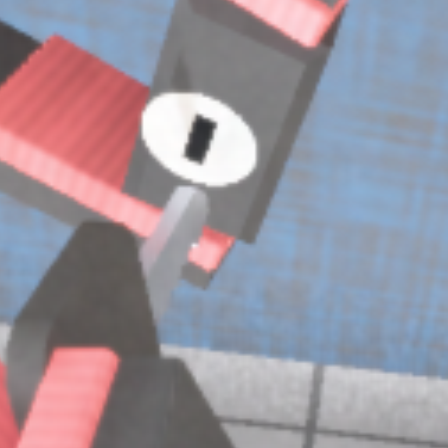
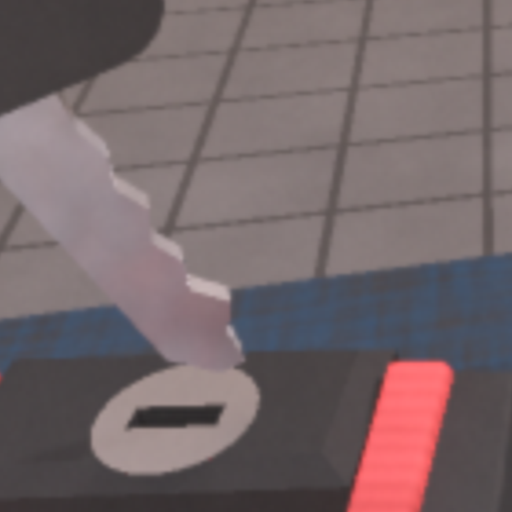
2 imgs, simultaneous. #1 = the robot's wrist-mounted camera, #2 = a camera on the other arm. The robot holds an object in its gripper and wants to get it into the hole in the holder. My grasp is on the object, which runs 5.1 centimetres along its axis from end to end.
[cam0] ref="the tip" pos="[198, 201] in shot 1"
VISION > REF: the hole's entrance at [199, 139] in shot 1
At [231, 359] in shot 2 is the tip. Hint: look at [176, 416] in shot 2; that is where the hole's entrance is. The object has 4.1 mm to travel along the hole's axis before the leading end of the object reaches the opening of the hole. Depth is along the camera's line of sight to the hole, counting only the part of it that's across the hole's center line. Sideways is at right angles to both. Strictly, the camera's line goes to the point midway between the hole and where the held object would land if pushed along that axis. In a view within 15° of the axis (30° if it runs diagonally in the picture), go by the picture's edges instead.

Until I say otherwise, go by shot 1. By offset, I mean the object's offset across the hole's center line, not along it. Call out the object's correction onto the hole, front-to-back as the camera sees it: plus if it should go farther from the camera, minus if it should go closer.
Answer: -5 mm
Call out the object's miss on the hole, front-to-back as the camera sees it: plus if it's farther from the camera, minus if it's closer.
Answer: +5 mm
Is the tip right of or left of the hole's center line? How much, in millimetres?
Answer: 2 mm right
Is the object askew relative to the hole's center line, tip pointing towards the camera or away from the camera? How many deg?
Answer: 10 degrees away
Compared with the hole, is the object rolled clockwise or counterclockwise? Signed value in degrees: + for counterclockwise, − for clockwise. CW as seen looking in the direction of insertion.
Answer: 24
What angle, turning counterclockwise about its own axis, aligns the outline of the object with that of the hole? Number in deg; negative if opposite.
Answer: -24
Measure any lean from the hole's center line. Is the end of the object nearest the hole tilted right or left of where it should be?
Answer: right
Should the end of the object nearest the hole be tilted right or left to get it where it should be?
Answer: left
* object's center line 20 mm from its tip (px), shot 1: [150, 290]
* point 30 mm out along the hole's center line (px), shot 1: [129, 316]
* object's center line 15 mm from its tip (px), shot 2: [105, 215]
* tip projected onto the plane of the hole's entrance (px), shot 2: [251, 396]
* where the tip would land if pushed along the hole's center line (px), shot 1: [207, 179]
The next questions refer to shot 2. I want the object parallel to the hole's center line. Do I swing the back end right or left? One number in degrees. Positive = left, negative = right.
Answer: -10
